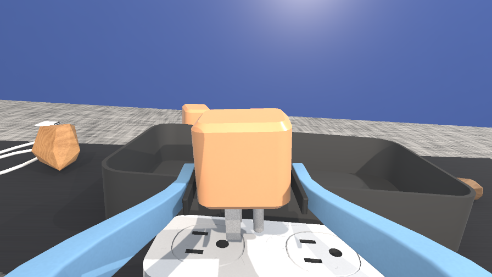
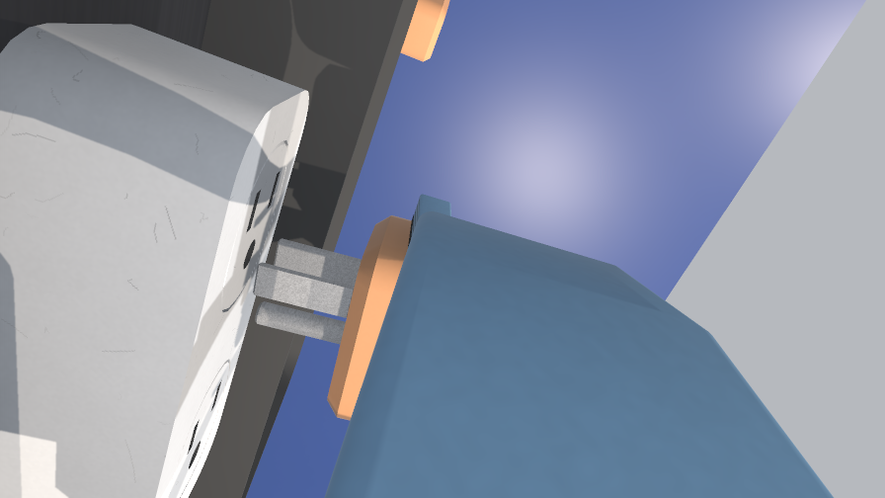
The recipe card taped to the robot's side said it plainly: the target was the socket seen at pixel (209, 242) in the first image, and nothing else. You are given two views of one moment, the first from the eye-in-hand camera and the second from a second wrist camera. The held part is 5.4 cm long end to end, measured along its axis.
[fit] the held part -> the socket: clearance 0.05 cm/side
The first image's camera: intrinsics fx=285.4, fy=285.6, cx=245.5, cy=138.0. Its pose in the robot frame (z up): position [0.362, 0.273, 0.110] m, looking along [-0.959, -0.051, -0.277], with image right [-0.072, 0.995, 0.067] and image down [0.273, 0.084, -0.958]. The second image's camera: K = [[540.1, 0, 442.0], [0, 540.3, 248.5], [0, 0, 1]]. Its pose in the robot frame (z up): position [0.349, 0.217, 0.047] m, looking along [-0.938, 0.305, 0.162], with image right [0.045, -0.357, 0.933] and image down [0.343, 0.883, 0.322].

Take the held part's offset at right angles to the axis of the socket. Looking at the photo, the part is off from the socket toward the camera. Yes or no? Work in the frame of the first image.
No

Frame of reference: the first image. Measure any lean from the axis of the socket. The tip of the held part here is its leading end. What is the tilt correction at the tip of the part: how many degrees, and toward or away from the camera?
2° toward the camera

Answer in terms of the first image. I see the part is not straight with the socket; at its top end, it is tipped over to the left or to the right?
It is tipped to the left.

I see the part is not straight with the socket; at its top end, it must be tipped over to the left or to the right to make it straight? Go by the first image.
It must be tipped to the right.

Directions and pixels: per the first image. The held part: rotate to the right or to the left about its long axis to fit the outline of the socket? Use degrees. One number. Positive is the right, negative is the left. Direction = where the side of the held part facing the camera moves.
0
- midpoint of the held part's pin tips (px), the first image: (245,230)
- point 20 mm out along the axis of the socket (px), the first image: (210,201)
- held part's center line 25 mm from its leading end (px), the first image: (244,181)
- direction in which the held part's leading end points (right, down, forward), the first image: [0.03, 0.95, 0.32]
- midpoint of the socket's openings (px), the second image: (257,225)
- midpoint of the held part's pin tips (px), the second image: (262,287)
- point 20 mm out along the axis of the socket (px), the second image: (364,261)
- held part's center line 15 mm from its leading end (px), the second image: (335,305)
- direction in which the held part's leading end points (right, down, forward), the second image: [-0.96, -0.26, -0.08]
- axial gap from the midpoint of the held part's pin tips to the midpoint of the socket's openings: 2.8 mm
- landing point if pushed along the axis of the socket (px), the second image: (248,282)
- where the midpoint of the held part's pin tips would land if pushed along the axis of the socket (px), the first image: (245,235)
